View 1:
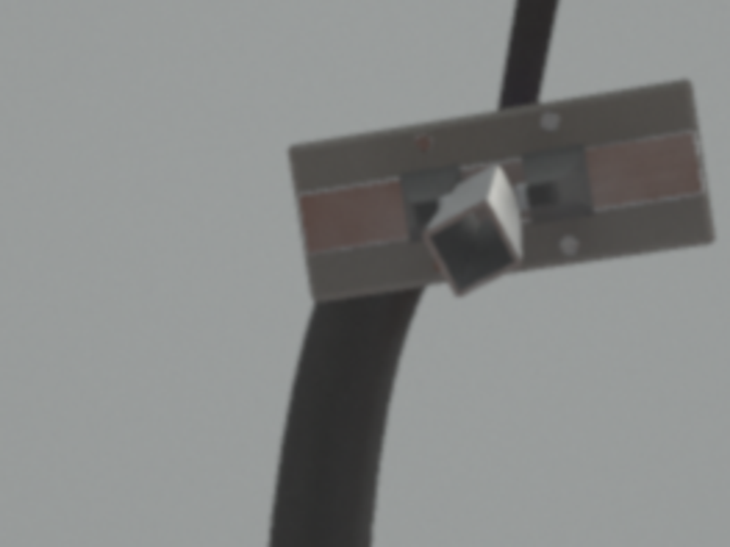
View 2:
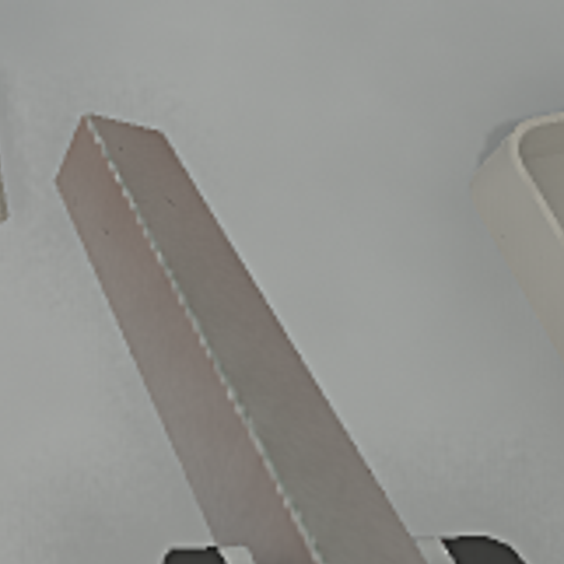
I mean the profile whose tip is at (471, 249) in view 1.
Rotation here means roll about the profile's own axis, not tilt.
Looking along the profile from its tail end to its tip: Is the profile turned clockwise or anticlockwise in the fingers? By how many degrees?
Clockwise, 19°
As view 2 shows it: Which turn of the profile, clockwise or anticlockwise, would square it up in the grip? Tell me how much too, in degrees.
Anticlockwise, 19°
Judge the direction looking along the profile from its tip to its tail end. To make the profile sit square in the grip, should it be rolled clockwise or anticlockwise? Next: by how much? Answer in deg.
Clockwise, 19°
